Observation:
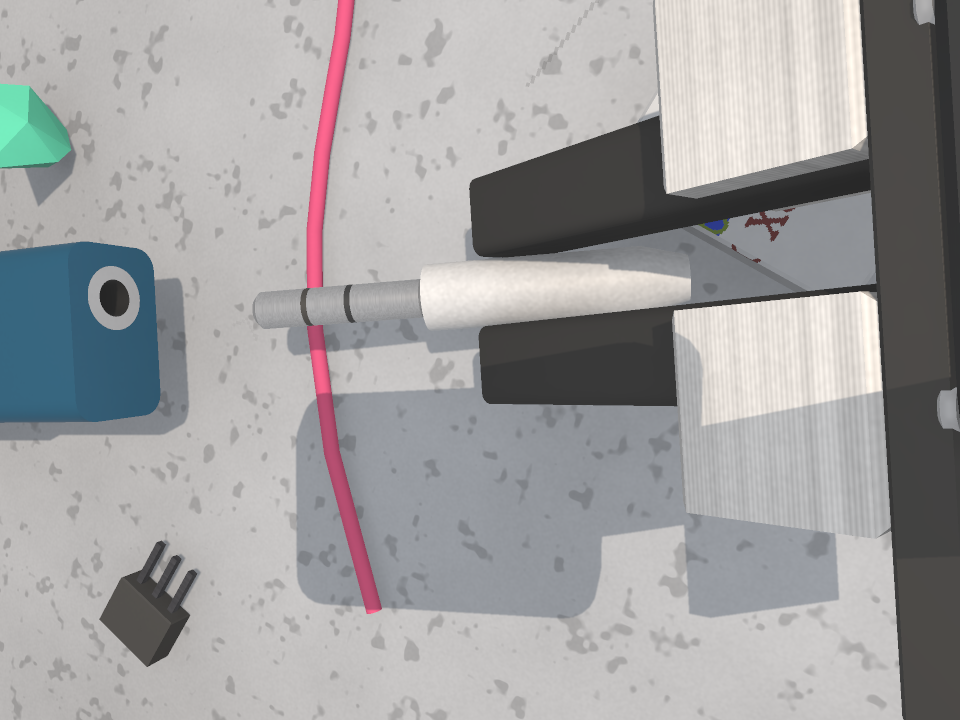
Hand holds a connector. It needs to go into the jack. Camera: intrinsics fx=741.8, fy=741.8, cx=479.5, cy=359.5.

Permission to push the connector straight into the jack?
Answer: No. Tilt the connector's back end 10.4° toward the viewer, pivoting on its tip. Shift the connector 4 mm toward the top of the picture and 1 mm toward the viewer. Then push it straight in.
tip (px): [258, 310]
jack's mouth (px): [114, 298]
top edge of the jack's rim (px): [112, 279]
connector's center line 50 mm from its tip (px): [550, 288]
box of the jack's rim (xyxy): [99, 279, 129, 316]
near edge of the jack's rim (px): [99, 299]
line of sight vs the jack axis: 43.9°
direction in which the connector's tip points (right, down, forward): [-0.98, 0.06, 0.17]
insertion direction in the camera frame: [-0.94, 0.04, 0.35]
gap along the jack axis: 31 mm
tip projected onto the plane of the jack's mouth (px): [119, 320]
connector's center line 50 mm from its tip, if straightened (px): [540, 291]
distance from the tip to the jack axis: 4 mm
